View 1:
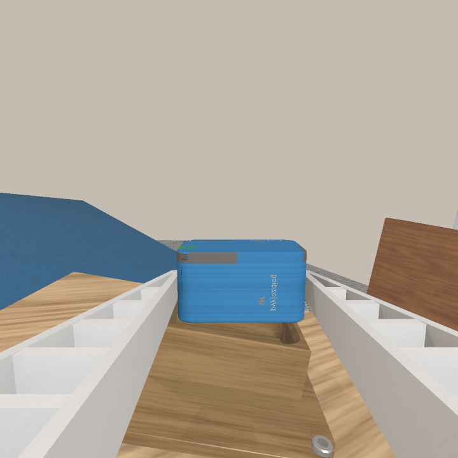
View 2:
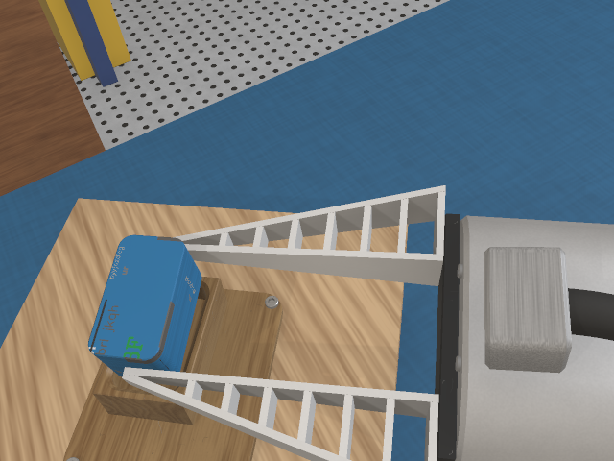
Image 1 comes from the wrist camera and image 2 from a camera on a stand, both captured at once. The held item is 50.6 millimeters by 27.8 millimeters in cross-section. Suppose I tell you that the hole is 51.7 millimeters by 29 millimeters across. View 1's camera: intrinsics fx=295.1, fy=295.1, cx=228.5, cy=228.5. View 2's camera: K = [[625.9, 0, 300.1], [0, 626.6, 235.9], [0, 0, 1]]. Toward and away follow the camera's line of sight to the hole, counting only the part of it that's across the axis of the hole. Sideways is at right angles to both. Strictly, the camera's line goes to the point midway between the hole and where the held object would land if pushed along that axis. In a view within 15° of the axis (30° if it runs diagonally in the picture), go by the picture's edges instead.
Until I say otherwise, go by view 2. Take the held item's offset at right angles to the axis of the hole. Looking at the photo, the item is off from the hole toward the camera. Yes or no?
No
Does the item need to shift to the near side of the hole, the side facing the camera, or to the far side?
near
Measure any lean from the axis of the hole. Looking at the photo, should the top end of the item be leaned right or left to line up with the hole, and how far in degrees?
Right, 6°
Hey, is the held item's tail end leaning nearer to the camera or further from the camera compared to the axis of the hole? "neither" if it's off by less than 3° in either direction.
Nearer
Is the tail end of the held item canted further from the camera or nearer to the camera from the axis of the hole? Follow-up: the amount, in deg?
Nearer, 8°
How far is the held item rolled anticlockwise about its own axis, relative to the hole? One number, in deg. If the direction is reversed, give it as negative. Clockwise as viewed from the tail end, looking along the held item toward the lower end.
1
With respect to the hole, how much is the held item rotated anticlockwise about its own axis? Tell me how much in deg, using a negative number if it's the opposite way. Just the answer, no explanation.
1
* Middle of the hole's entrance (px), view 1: x=232, y=316
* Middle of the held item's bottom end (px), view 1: x=240, y=308
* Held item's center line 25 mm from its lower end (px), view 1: x=240, y=251
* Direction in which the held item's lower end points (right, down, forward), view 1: [0.00, 0.99, 0.14]
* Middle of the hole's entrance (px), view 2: x=159, y=331
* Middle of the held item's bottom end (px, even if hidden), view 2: x=160, y=320
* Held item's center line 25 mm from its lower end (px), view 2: x=140, y=296
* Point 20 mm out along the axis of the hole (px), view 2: x=146, y=306
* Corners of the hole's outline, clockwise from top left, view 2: x=146, y=278, x=208, y=284, x=174, y=392, x=105, y=384
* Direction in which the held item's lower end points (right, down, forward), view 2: [0.11, 0.49, 0.87]
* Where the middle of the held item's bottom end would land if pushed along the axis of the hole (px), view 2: x=162, y=326
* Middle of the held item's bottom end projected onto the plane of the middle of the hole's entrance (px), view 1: x=238, y=317
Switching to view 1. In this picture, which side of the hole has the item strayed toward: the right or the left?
It has strayed toward the right.
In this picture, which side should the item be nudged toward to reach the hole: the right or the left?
It should be nudged toward the left.
